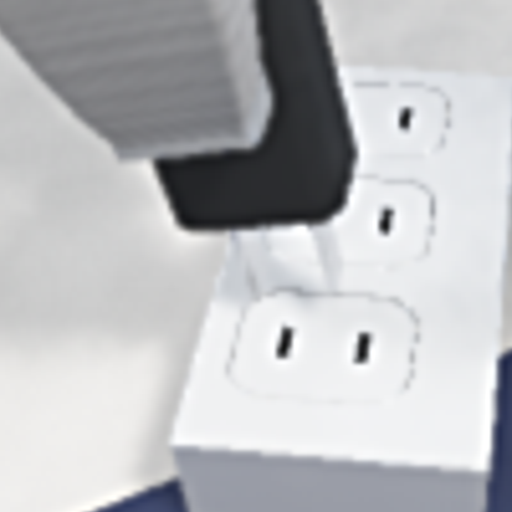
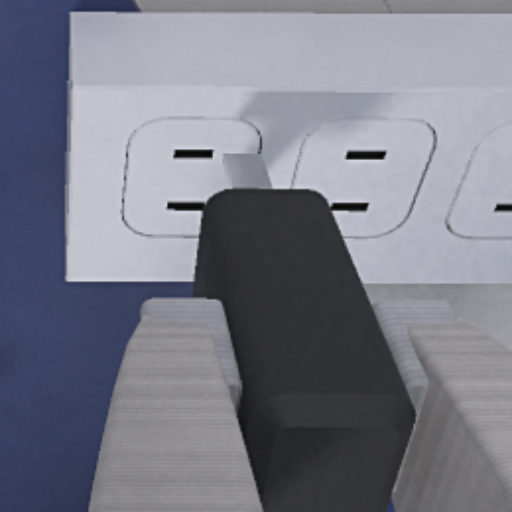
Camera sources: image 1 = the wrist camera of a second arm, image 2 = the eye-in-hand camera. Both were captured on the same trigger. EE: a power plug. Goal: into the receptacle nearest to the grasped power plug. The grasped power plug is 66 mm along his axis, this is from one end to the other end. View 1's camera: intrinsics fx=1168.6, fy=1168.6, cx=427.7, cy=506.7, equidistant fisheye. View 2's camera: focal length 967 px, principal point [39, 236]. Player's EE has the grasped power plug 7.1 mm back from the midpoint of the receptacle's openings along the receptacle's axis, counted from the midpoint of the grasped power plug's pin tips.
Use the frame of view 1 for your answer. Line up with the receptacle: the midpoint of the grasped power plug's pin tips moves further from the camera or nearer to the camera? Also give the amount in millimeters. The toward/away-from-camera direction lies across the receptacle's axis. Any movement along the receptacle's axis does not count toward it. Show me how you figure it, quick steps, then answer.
View 1: leading end at [299, 281], receptacle at [323, 345]
View 2: leading end at [237, 188], receptacle at [189, 180]
Let g be the gap along the axis, d the offset away from view 1's camera, and s the offset to the right in view 1
s ≈ -3.1 mm
In view 1 it looks 10.6 mm out along the axis: 0.67 g + 0.74 d + 0.01 s = 10.6
In view 2 it looks 7.9 mm across the axis (right is positive): 1.0 d + 0.01 s = 7.9
Solving: g = 7.1 mm, d = 7.9 mm
So: nearer, 7.9 mm

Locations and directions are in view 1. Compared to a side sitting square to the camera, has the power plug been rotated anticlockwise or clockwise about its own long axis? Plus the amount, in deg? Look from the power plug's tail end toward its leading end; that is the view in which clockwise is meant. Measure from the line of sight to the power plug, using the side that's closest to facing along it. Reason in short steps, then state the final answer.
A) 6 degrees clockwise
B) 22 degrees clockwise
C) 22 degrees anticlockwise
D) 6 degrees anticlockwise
Across its leading end, its midline runs from [257, 283] to [341, 279]
Square to the camera, that would run from [257, 295] to [340, 267]
So it's rolled about 22° clockwise
So: B

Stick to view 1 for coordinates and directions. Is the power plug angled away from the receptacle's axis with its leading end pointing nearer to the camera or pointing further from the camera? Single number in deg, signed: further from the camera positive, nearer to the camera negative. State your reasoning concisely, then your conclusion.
Leading end at [299, 281]
20 mm back along its center line: [267, 187]
If it were straight, that would be at [289, 187]
The difference has a component of 2.9 px further from the camera
At about 4.29 px/mm, that's 2.9 / 4.29 = 0.7 mm
Its tail end leans asin(0.7 / 20) = 2° that way, so its leading end points nearer to the camera
So: -2

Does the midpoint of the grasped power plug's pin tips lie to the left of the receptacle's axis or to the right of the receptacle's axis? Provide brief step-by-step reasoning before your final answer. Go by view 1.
Leading end at [299, 281], receptacle at [323, 345]
Gap along the axis ≈ 7.1 mm
Pushed straight in, it lands at [302, 311]
Its miss has a component of 18.8 px to the left
Scale that way ≈ 6.13 px/mm
Offset = 18.8 / 6.13 = 3.1 mm
So: left

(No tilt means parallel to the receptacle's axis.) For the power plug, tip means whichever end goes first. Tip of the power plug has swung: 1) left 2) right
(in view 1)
2

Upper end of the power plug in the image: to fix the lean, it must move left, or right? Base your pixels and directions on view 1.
right
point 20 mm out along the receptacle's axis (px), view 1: [316, 255]
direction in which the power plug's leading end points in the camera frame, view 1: [0.15, 0.56, 0.81]
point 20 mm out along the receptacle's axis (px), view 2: [201, 261]
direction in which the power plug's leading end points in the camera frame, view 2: [0.01, -0.58, 0.81]
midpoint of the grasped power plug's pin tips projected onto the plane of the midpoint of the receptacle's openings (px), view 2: [231, 161]

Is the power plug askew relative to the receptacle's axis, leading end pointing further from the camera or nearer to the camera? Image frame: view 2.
further
